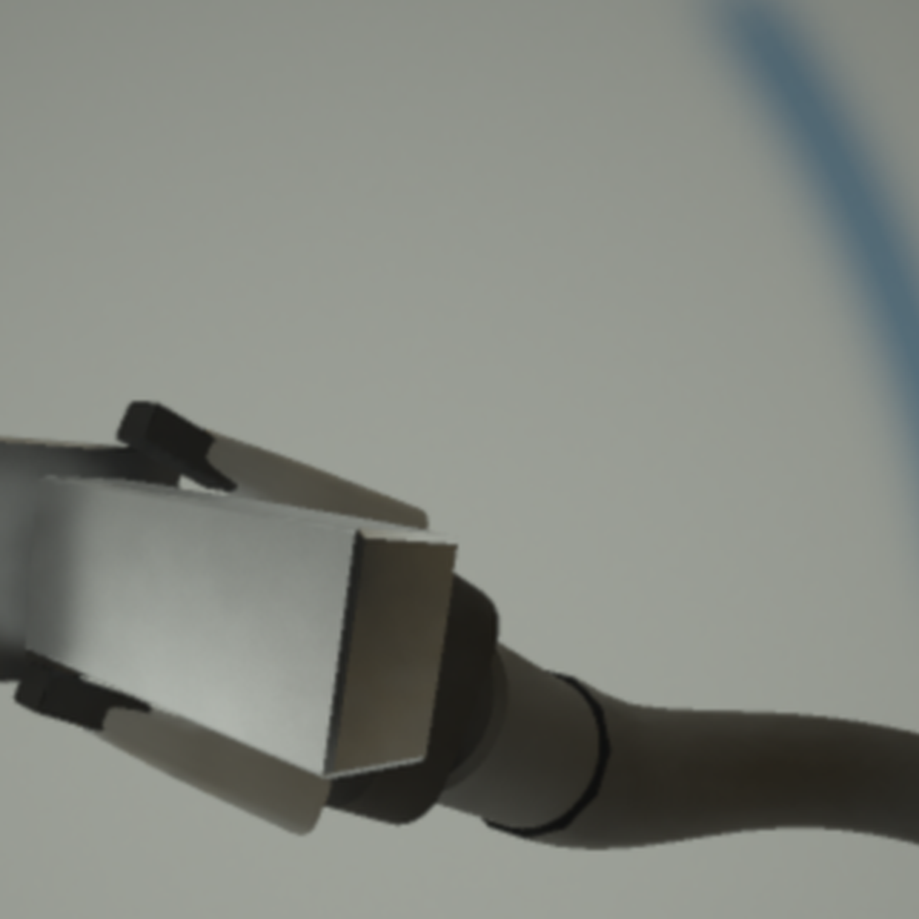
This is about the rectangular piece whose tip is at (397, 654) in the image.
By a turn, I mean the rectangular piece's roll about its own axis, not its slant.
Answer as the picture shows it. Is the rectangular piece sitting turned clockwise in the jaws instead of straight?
no
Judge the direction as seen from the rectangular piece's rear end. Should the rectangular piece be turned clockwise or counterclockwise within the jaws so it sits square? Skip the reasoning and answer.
counterclockwise
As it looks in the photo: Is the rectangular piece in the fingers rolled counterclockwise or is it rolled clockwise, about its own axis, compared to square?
counterclockwise
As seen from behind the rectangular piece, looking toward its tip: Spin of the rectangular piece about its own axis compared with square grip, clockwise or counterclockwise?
clockwise
